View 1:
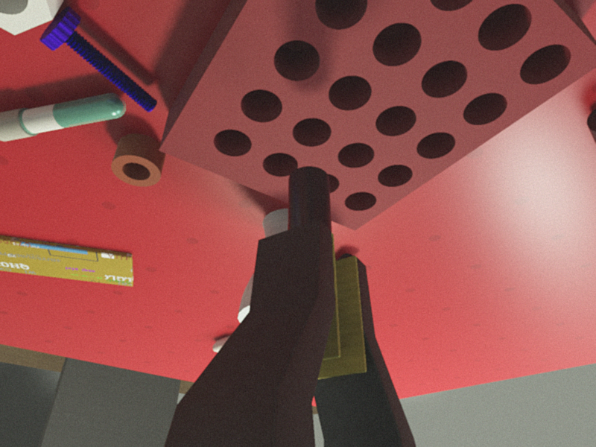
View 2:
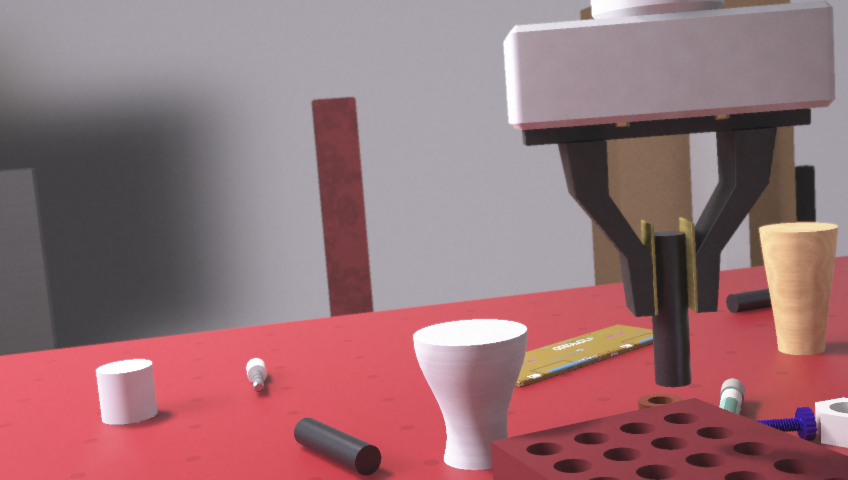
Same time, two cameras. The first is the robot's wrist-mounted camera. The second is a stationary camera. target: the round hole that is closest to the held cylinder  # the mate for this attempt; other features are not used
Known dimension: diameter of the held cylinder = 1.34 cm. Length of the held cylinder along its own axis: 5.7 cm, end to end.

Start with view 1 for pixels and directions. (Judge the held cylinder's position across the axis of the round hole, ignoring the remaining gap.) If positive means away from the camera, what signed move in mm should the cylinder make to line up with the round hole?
+2 mm
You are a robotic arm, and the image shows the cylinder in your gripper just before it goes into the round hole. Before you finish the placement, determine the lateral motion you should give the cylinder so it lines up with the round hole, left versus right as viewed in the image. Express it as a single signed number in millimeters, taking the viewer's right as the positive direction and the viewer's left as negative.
+1 mm
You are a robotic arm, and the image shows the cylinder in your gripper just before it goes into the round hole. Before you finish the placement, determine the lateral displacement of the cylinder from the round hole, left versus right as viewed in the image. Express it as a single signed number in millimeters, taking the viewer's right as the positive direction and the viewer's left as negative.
-1 mm
